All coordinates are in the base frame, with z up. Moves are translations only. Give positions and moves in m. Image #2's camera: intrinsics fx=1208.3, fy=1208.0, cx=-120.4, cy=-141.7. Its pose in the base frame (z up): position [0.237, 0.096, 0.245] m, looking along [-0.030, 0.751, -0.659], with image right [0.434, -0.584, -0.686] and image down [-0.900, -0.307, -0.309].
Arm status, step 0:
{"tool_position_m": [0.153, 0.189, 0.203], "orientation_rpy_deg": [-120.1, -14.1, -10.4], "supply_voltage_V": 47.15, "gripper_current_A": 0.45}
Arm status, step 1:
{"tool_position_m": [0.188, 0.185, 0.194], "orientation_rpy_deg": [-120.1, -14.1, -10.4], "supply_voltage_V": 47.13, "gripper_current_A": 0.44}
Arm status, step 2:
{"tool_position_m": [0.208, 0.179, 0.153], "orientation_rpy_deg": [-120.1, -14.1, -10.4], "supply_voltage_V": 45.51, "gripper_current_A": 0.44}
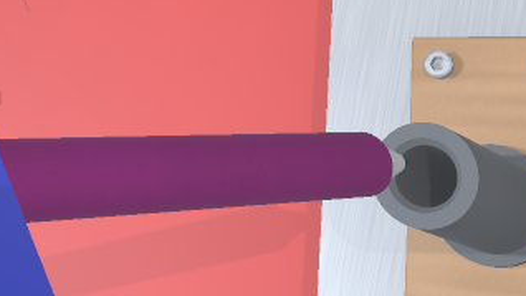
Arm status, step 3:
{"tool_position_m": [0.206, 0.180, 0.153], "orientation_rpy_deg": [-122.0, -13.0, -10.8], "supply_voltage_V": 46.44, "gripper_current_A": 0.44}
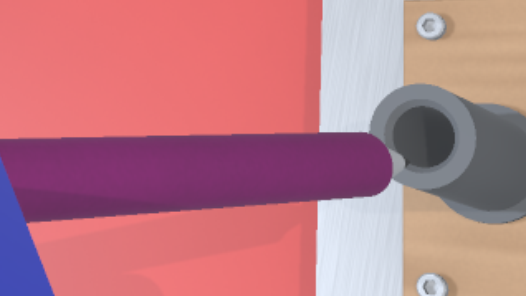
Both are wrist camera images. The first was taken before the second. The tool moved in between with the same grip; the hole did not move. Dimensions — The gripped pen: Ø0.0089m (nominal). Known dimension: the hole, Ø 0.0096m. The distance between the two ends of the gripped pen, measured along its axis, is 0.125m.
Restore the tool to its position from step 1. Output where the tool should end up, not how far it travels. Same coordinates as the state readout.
[0.188, 0.185, 0.194]

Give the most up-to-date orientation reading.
[-122.0, -13.0, -10.8]

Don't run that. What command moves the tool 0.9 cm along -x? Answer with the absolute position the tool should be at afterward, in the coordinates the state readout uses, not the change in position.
[0.197, 0.180, 0.153]
